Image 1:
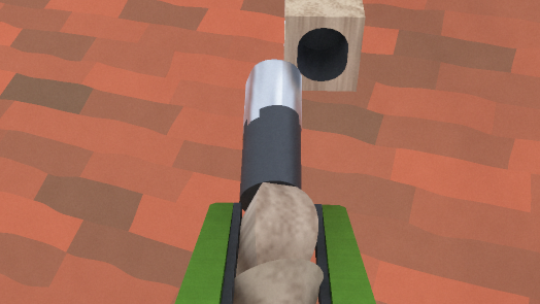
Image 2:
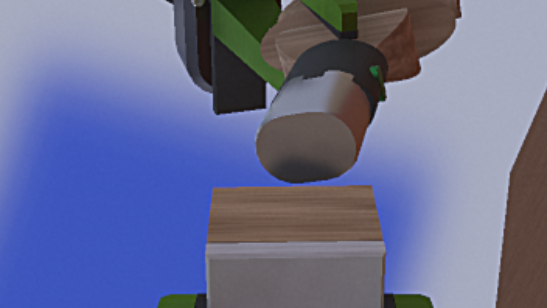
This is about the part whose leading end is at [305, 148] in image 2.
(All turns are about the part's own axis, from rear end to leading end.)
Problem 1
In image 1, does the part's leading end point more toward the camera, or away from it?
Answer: Away
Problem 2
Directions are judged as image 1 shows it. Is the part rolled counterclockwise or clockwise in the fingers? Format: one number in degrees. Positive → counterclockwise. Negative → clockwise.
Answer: -15
